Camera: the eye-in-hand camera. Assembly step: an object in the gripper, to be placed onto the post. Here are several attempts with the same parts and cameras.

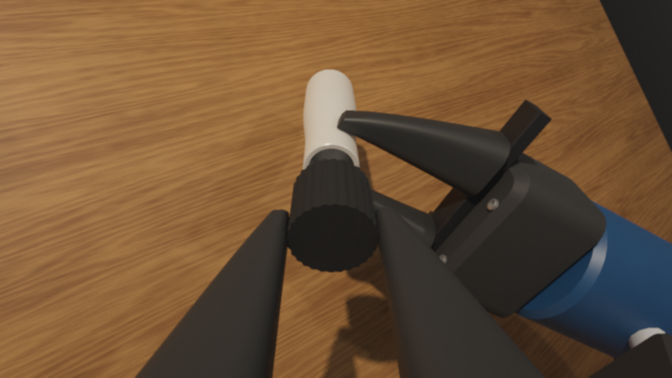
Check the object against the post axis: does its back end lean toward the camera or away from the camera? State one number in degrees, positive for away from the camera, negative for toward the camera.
0
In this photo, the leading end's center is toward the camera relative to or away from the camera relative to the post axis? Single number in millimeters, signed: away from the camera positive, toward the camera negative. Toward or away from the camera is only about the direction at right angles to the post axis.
0

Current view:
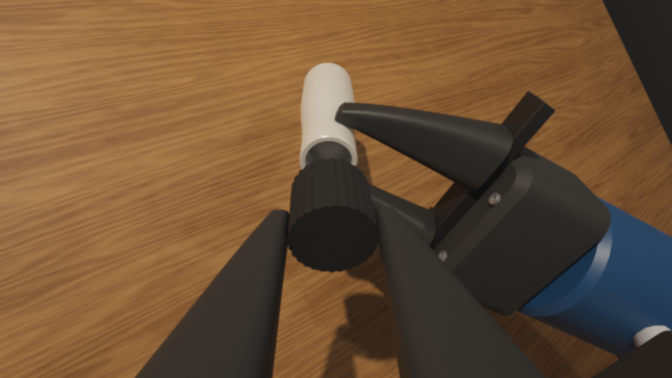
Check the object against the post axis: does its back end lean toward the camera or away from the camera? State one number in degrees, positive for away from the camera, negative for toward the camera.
1
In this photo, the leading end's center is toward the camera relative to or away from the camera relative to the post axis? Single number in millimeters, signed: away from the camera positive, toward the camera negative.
4

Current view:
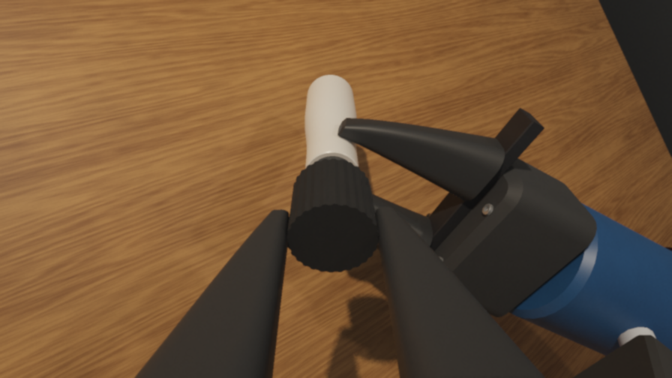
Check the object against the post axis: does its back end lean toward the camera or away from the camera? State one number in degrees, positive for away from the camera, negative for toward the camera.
-1
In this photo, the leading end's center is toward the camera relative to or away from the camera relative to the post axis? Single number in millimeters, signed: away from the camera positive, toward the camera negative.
-5

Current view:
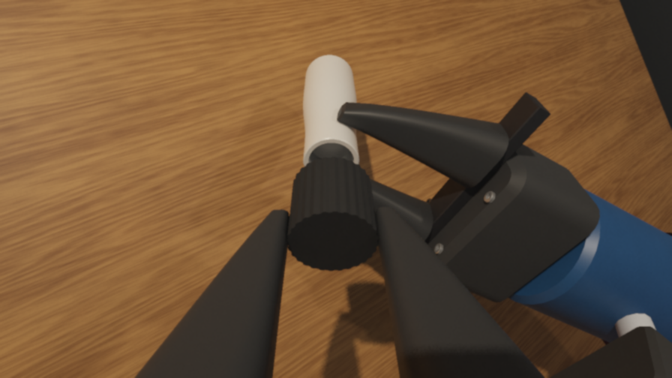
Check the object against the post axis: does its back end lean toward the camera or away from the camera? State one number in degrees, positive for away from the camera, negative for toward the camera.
3
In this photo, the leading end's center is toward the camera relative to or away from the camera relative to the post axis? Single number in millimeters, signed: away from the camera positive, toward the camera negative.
-2

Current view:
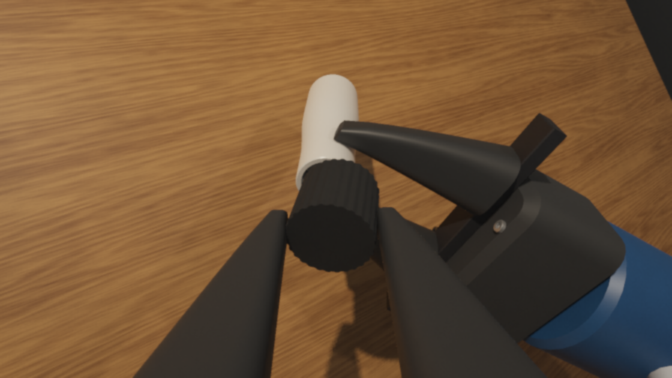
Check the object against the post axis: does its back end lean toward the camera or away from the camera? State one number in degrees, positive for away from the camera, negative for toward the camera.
1

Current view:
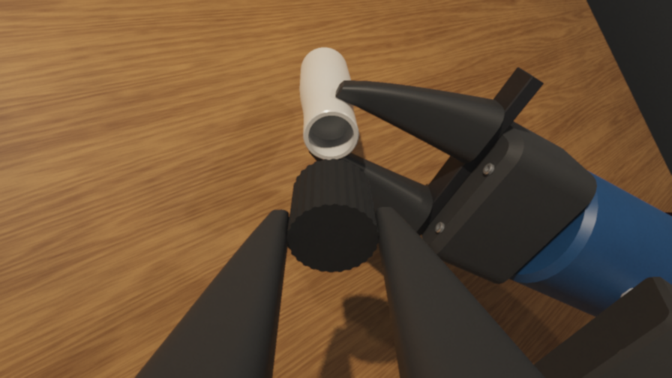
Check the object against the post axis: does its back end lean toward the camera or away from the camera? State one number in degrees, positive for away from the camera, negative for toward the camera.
0
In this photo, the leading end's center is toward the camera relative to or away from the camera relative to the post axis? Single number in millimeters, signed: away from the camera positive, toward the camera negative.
9

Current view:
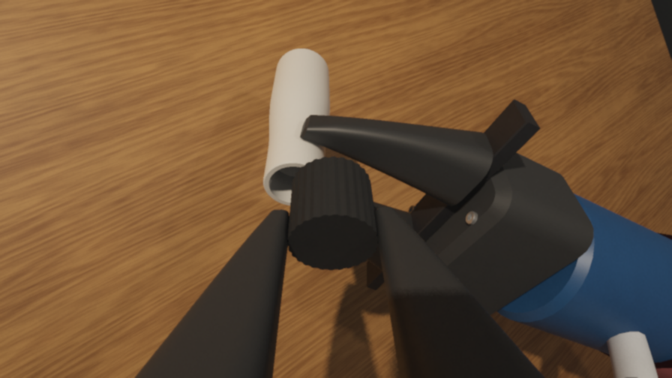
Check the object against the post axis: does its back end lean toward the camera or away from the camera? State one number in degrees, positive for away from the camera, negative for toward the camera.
0
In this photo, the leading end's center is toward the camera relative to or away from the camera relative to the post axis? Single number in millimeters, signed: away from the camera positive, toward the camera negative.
-2

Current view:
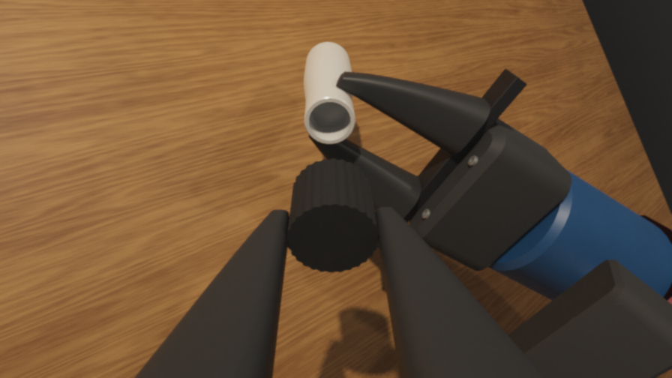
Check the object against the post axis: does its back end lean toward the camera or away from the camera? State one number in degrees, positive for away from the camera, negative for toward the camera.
0
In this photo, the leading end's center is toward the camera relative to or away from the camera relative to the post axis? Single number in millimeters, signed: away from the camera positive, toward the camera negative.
9
